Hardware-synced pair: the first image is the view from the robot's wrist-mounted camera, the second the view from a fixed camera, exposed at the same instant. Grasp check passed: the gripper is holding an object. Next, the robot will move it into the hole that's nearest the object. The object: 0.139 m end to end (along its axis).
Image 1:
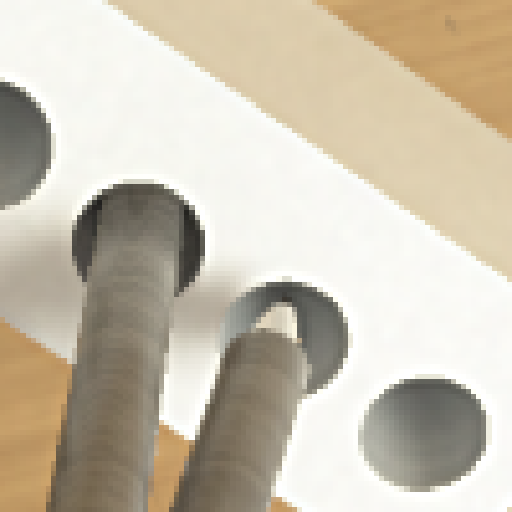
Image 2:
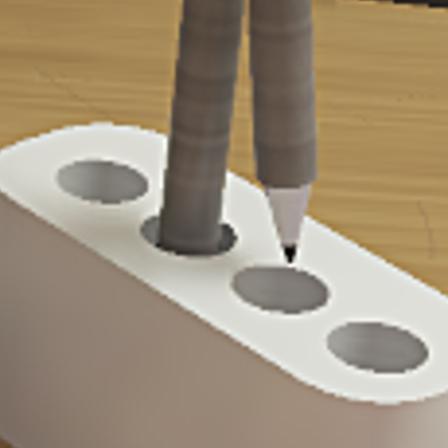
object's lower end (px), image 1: (287, 298)
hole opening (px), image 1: (283, 341)
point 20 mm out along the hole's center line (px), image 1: (278, 445)
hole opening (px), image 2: (280, 288)
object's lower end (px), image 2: (290, 262)
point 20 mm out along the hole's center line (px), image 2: (297, 147)
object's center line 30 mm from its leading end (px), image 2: (281, 51)
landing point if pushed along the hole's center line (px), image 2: (289, 271)
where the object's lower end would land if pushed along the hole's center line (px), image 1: (287, 292)

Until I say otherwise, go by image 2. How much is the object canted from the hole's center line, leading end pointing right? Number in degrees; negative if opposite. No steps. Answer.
8

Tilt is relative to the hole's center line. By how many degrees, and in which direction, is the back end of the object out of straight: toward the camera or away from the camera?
2°, toward the camera

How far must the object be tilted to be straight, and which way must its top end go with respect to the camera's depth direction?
2 degrees, top end away from the camera

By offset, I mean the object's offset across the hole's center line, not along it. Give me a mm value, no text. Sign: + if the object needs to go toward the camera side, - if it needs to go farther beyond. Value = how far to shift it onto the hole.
5.0

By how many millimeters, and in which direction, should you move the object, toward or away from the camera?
5.0 mm toward the camera
